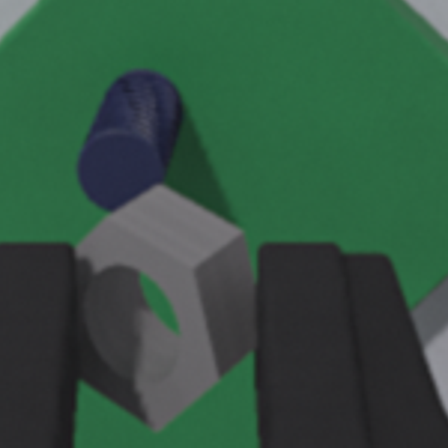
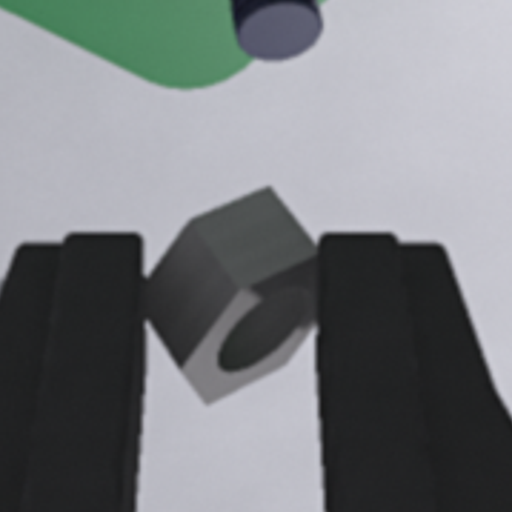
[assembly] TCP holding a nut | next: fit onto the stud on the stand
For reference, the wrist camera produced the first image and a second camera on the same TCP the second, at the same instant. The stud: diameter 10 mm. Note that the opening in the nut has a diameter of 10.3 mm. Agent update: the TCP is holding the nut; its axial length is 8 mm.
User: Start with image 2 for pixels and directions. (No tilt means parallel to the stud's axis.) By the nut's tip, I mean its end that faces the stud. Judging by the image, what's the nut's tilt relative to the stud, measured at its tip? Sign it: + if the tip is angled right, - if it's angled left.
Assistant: -26°

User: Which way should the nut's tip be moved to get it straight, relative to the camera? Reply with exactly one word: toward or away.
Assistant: away

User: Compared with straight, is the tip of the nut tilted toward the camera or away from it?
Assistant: The tip is tilted 5° toward the camera.

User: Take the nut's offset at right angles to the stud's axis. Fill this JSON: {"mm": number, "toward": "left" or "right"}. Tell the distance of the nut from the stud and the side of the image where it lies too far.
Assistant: {"mm": 10.5, "toward": "left"}

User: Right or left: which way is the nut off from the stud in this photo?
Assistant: It's off to the left.

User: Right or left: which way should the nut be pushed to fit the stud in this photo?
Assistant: It should be pushed to the right.
